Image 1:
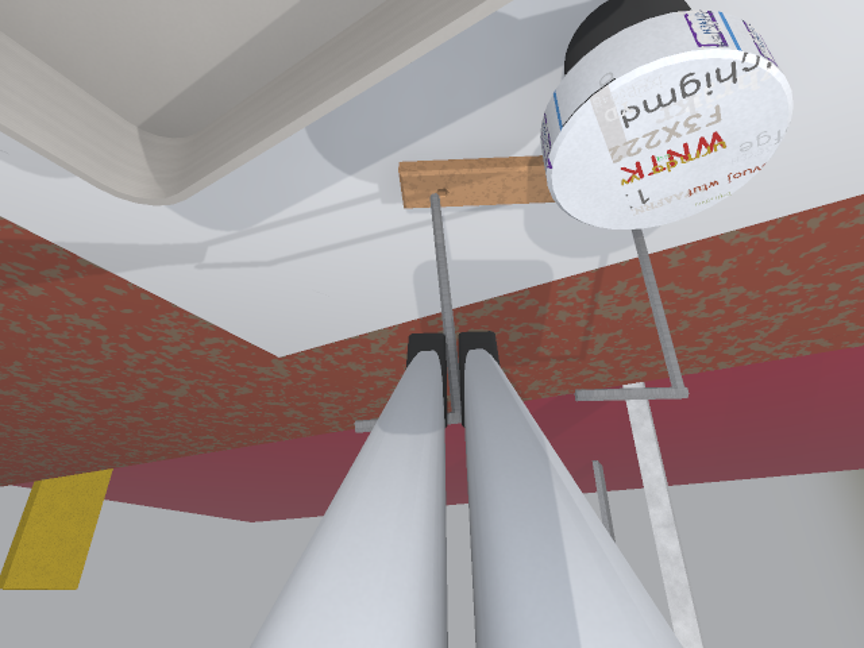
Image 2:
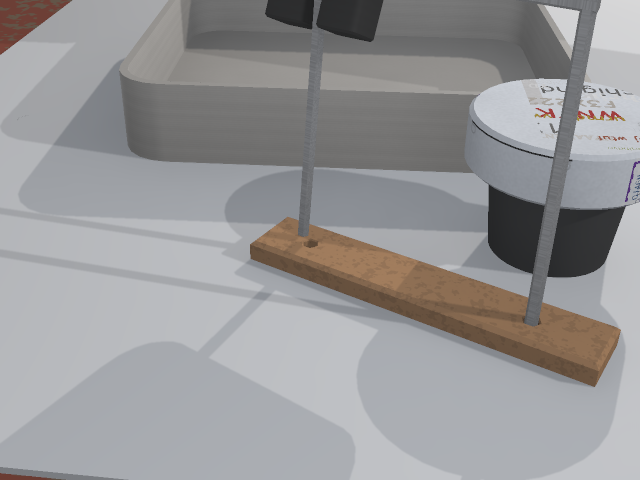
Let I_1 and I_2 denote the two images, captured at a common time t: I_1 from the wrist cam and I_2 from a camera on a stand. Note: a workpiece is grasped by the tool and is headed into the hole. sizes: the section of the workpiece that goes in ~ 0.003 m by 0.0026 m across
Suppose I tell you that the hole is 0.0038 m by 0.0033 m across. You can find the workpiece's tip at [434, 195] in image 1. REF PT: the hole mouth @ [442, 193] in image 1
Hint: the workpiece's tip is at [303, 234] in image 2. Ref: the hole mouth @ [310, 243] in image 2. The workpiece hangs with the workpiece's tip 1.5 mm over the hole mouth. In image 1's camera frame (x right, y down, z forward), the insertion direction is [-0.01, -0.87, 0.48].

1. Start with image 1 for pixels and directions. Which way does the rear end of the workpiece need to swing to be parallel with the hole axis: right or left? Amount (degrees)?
4° left
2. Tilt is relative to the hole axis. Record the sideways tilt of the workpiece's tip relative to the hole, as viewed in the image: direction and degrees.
Left, 4°
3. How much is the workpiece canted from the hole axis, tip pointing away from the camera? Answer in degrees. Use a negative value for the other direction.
0
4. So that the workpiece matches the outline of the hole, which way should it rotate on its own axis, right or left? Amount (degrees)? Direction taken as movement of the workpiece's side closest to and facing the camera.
0°
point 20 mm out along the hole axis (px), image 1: [443, 244]
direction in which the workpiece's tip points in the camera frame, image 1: [-0.08, -0.87, 0.49]
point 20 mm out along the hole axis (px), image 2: [310, 169]
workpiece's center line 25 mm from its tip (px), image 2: [310, 142]
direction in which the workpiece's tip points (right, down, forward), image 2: [-0.07, 0.83, 0.55]
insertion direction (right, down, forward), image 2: [-0.02, 0.85, 0.52]
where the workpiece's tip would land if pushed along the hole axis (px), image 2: [303, 239]
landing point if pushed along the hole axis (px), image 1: [434, 192]
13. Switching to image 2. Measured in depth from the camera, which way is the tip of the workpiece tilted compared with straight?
Away from the camera
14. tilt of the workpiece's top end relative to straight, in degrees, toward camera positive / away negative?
+2°
